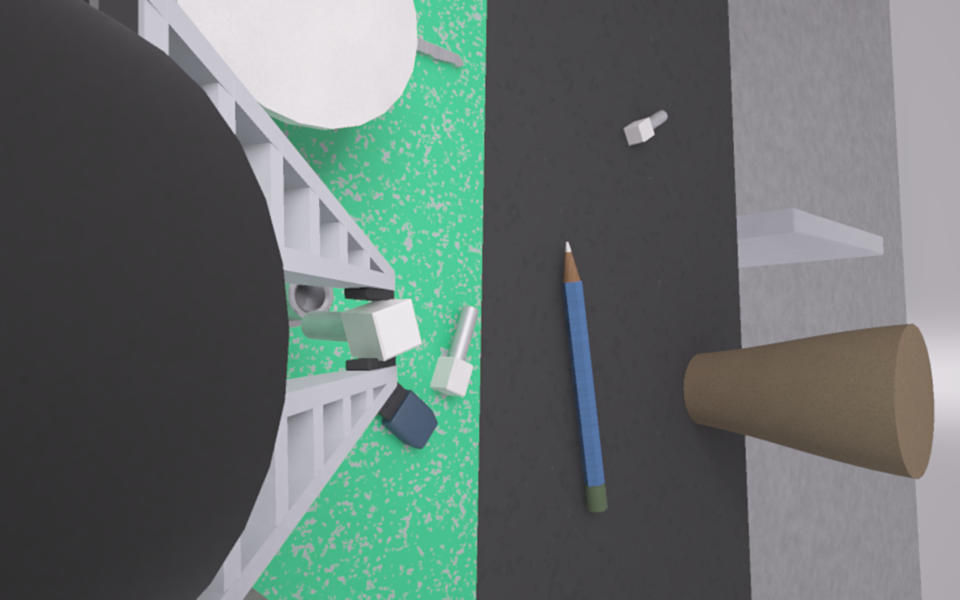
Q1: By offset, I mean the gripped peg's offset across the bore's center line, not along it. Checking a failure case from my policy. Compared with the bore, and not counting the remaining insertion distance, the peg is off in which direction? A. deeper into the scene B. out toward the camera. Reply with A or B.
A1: B
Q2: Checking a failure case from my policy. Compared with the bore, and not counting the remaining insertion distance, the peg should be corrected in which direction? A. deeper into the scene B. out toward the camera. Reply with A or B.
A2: A
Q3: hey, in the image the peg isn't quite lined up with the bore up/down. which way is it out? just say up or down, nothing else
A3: down
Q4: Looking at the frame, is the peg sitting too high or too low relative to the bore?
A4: Too low
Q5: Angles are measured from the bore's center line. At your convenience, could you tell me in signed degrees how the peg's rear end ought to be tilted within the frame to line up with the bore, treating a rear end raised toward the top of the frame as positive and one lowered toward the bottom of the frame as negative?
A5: +2.7°
